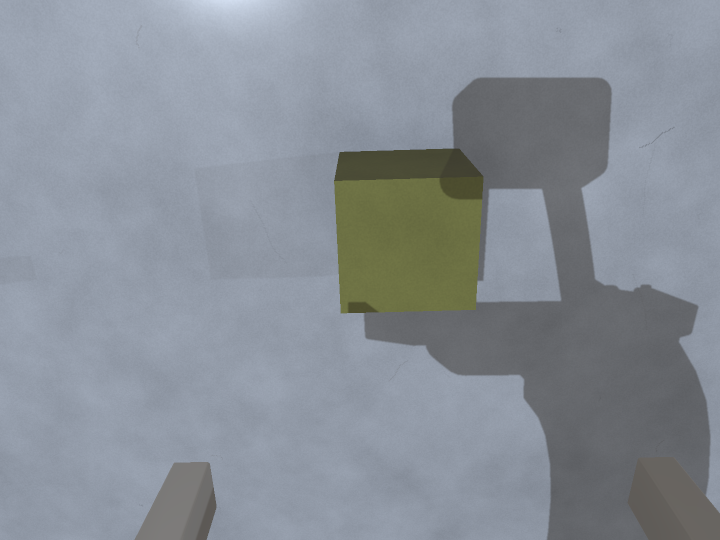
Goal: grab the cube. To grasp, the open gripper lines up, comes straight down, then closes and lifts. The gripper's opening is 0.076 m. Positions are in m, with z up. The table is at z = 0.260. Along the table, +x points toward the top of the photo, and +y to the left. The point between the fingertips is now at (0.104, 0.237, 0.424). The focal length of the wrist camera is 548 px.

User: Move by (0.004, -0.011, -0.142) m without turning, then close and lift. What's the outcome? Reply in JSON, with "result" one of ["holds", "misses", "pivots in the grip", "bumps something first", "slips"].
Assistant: {"result": "holds"}

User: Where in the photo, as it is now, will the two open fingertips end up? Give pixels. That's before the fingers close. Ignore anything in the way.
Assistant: (323, 221) and (506, 219)

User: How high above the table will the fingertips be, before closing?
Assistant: 0.022 m
